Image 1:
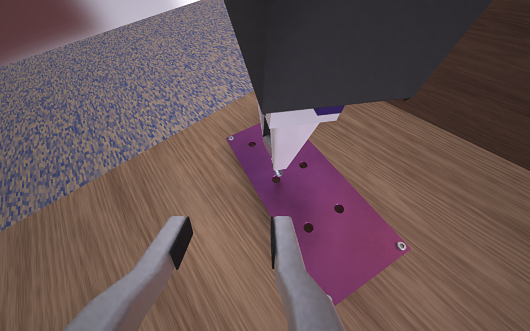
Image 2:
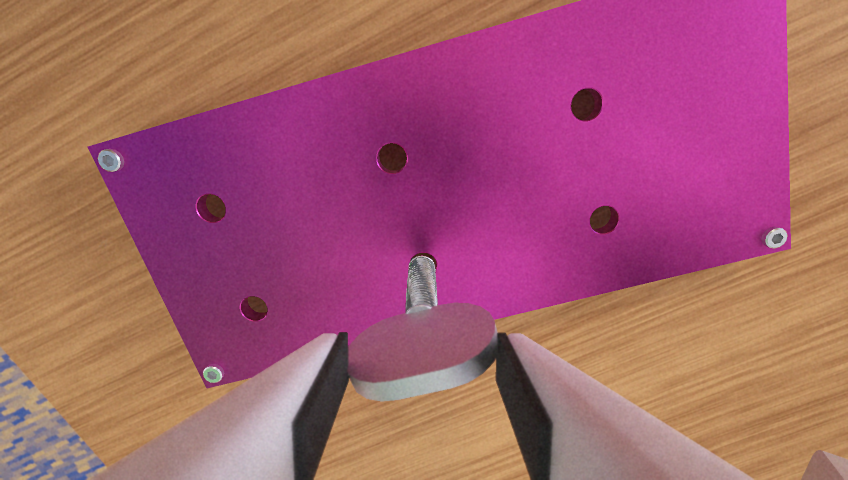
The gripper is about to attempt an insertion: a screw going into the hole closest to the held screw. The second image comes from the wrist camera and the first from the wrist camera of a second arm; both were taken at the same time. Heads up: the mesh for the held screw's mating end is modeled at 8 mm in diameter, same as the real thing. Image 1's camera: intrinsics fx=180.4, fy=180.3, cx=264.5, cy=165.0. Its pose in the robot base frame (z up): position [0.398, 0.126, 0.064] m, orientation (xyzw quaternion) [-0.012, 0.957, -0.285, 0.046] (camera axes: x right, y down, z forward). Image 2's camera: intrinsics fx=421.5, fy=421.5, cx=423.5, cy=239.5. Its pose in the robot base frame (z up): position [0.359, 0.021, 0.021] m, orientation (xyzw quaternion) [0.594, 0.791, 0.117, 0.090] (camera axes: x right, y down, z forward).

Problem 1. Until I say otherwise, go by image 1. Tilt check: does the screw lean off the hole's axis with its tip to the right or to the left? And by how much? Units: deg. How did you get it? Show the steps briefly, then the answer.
Tip at (278, 173)
10 mm back along its center line: (277, 168)
If it were straight, that would be at (278, 168)
The difference has a component of 0.9 px to the left
At about 1.03 px/mm, that's 0.9 / 1.03 = 0.9 mm
Its tail end leans asin(0.9 / 10) = 5° that way, so its tip points to the right
Answer: Right, 5 degrees
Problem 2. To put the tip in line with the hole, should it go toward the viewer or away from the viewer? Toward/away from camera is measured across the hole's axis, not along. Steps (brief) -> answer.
Image 1: tip at (278, 173), hole at (276, 179)
Image 2: tip at (421, 267), hole at (423, 266)
Let g be the gap along the axis, d the offset away from image 1's camera, and s the offset to the right in image 1
s ≈ 3.2 mm
In image 1 it looks 5.8 mm out along the axis: 0.48 g + 0.88 d - 0.02 s = 5.8
In image 2 it looks -0.4 mm across the axis (right is positive): -0.98 d + 0.21 s = -0.4
Solving: g = 10.2 mm, d = 1.1 mm
Answer: Toward
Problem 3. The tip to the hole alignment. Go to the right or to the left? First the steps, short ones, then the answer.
Tip at (278, 173), hole at (276, 179)
Gap along the axis ≈ 10.1 mm
Pushed straight in, it lands at (278, 178)
Its miss has a component of 3.0 px to the right
Scale that way ≈ 0.94 px/mm
Offset = 3.0 / 0.94 = 3.2 mm
Answer: Left
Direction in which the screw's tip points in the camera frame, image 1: [0.17, 0.52, 0.84]
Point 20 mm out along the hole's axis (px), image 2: (422, 291)
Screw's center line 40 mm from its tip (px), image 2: (421, 353)
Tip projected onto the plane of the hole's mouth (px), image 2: (422, 255)
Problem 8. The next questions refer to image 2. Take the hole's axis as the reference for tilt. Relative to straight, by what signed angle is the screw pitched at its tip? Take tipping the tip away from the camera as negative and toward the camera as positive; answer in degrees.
+5°
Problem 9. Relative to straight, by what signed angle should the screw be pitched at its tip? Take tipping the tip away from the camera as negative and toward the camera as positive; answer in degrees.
-5°
